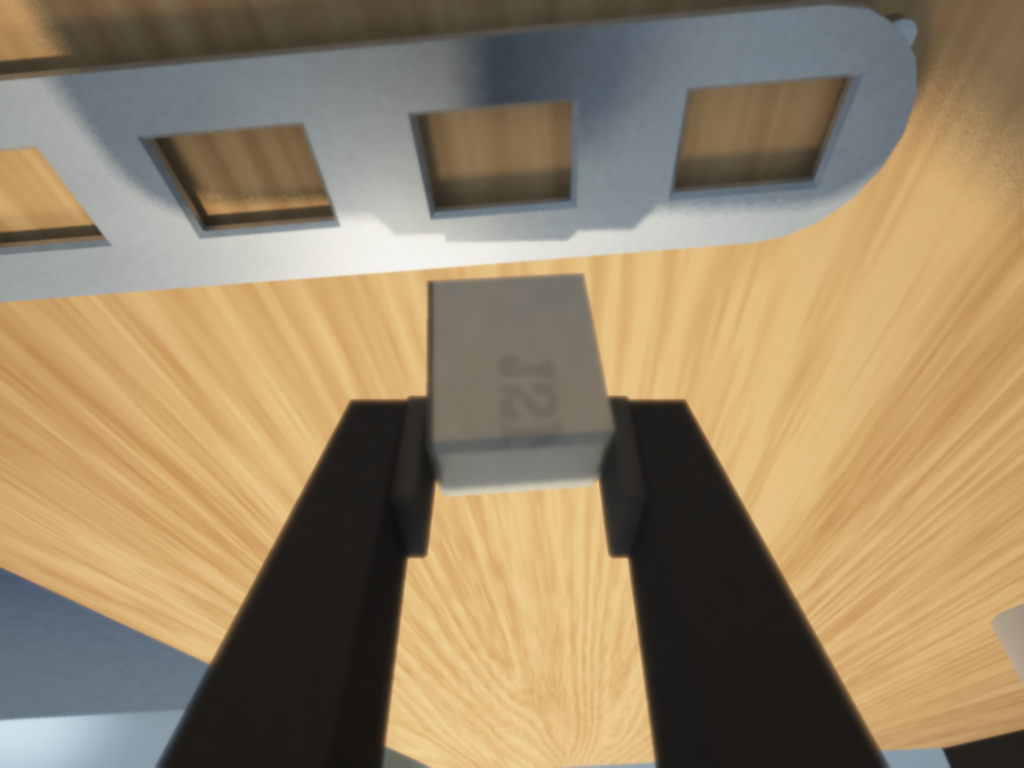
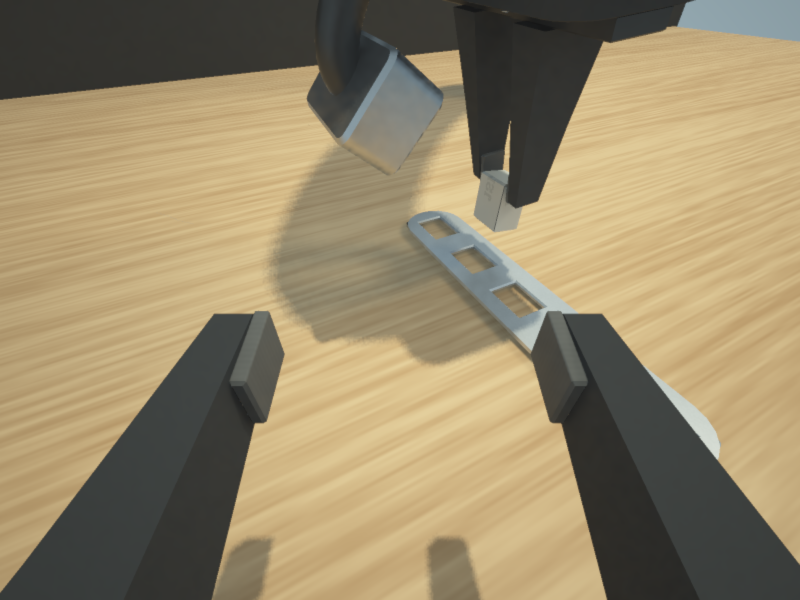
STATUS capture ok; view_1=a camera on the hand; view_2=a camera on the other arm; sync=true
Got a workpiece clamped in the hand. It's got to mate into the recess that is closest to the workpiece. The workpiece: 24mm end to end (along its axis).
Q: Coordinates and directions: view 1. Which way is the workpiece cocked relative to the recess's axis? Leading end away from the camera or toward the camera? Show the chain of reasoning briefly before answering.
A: Leading end at [505, 306]
20 mm back along its center line: [517, 439]
If it were straight, that would be at [510, 429]
The difference has a component of 10.7 px away from the camera
At about 4.92 px/mm, that's 10.7 / 4.92 = 2.2 mm
Its rear end leans asin(2.2 / 20) = 6° that way, so its leading end points toward the camera
Answer: toward

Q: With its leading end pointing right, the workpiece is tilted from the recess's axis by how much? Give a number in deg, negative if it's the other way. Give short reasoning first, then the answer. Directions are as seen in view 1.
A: Leading end at [505, 306]
20 mm back along its center line: [517, 439]
If it were straight, that would be at [510, 429]
The difference has a component of 6.7 px right
At about 8.79 px/mm, that's 6.7 / 8.79 = 0.8 mm
Its rear end leans asin(0.8 / 20) = 2° that way, so its leading end points left
Answer: -2

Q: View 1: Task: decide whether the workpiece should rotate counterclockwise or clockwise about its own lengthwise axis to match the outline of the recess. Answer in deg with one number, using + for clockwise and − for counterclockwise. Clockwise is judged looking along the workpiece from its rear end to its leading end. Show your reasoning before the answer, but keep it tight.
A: Across its leading end, its midline runs from [441, 310] to [569, 303]
Matched to the recess, that would run from [441, 313] to [569, 300]
So it's rolled about 4° clockwise
Answer: -4

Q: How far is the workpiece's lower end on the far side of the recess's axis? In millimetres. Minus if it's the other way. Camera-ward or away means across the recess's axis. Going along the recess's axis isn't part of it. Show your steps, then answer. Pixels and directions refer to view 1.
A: View 1: leading end at [505, 306], recess at [498, 163]
View 2: leading end at [494, 223], recess at [473, 258]
Let g be the gap along the axis, d the offset away from view 1's camera, and s the offset to the right in view 1
s ≈ 0.2 mm
In view 1 it looks 17.9 mm out along the axis: 0.49 g + 0.87 d = 17.9
In view 2 it looks 18.6 mm out along the axis: 0.82 g + 0.34 d + 0.46 s = 18.6
Solving: g = 18.3 mm, d = 10.3 mm
Answer: 10.3

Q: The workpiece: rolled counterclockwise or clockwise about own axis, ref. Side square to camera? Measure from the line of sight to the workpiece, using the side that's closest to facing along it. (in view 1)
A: clockwise
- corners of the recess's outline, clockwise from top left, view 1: [415, 118], [573, 104], [571, 203], [435, 215]
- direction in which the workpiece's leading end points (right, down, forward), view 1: [-0.08, -0.84, 0.54]
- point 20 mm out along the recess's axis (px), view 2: [477, 225]
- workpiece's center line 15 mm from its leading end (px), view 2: [500, 195]
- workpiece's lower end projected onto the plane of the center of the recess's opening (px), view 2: [489, 253]
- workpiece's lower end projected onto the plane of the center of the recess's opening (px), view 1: [502, 224]
